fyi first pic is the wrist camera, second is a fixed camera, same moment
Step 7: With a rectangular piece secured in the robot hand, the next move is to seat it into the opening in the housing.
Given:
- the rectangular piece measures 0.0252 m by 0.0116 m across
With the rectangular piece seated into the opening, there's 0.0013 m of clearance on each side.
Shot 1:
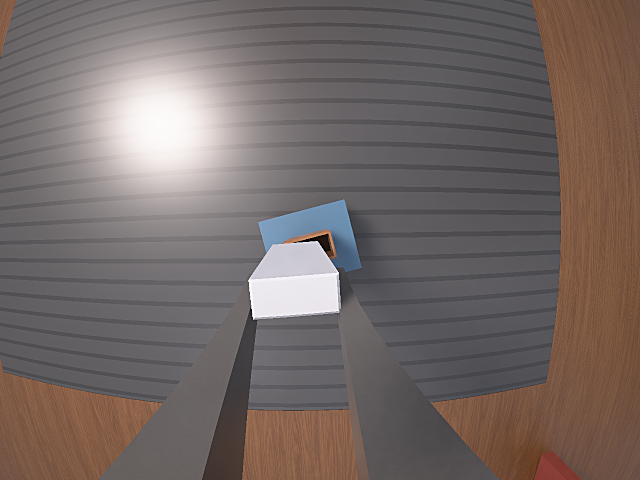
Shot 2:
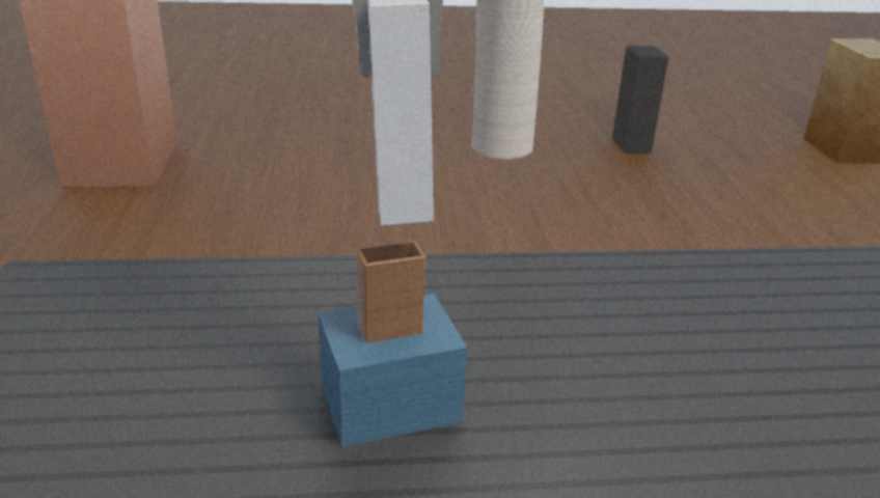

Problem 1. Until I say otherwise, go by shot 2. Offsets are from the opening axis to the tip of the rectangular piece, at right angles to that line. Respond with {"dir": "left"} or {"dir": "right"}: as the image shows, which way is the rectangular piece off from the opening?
{"dir": "right"}
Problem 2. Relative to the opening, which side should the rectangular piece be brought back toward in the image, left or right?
Left
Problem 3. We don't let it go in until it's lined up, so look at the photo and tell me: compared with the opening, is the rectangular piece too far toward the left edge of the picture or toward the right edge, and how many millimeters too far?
Toward the right edge, 7.4 mm
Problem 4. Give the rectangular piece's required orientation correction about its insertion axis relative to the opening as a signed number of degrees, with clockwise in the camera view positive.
-10°
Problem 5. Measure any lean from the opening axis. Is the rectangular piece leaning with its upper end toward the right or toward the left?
Its upper end is leaning toward the left.
